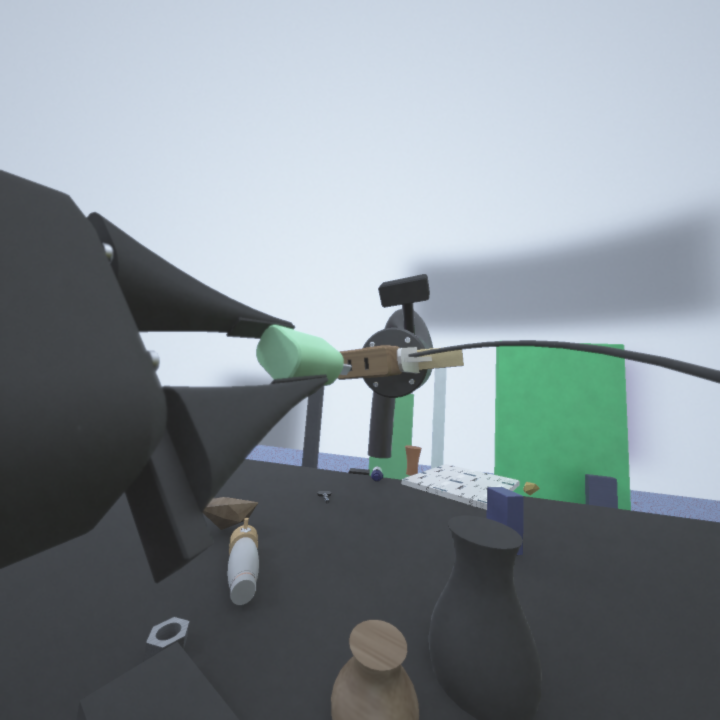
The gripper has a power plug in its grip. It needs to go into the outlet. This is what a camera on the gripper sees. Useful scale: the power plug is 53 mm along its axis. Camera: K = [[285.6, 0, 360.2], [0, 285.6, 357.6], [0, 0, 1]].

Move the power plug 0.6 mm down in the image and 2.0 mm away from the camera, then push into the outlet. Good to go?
Not yet. That move goes the wrong way. Swing the power plug's tail end 7° down in the image, pivoting on its tip. Turn it 40° counterclockwise, as seen from its tail end. Shift the power plug 0.6 mm down in the image and 2.0 mm toward the camera. Then guide it straight in.
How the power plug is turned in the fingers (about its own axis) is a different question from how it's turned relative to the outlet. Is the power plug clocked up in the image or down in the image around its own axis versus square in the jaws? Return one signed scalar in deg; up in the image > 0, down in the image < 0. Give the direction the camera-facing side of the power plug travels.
18
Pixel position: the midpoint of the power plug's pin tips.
(341, 364)
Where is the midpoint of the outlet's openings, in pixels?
(358, 364)
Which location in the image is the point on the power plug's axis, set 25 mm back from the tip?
(315, 360)
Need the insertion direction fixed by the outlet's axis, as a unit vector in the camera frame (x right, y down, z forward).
[0.48, 0.00, 0.88]
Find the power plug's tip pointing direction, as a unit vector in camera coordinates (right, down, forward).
[0.50, 0.11, 0.86]
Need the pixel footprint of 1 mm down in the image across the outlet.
1.5
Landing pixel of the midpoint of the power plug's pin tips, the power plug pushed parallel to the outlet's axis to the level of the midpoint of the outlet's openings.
(355, 363)
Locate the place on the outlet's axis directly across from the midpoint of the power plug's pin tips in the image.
(344, 365)
